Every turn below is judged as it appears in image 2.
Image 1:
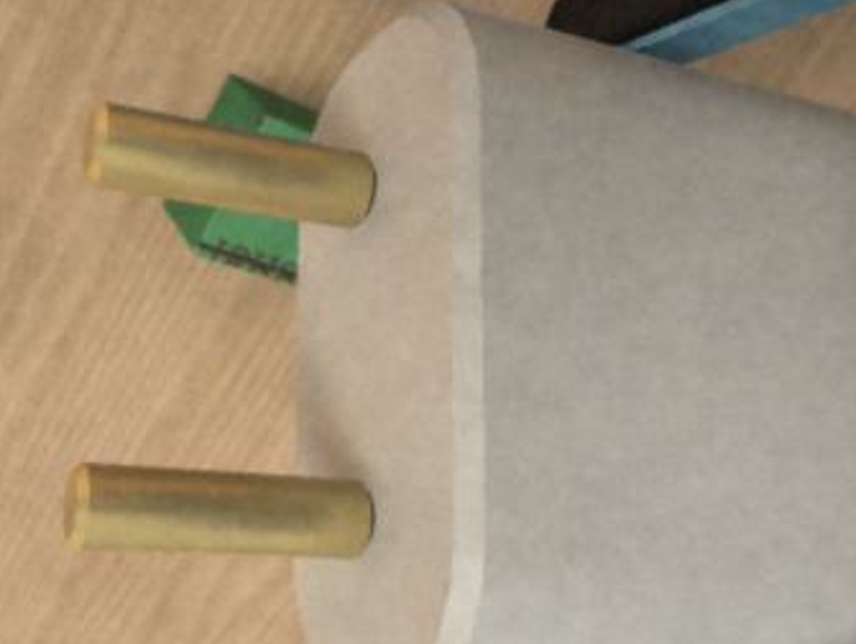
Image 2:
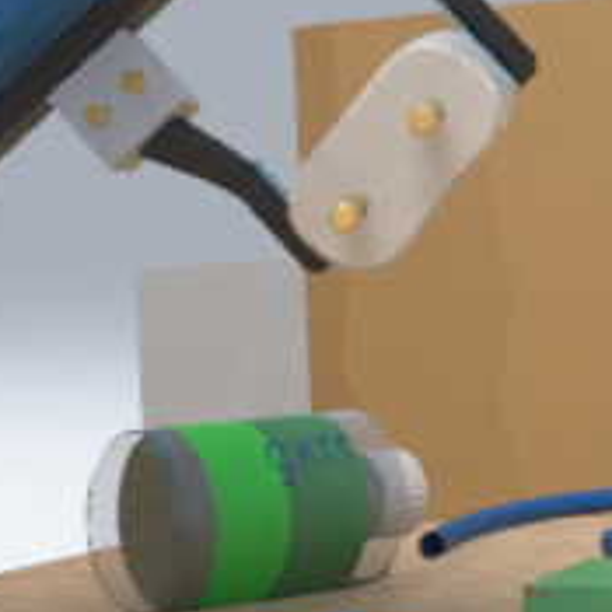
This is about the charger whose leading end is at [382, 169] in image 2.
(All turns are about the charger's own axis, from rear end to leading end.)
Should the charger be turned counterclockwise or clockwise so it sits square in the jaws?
Clockwise
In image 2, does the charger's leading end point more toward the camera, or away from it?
Toward
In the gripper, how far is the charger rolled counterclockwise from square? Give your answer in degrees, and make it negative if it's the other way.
8
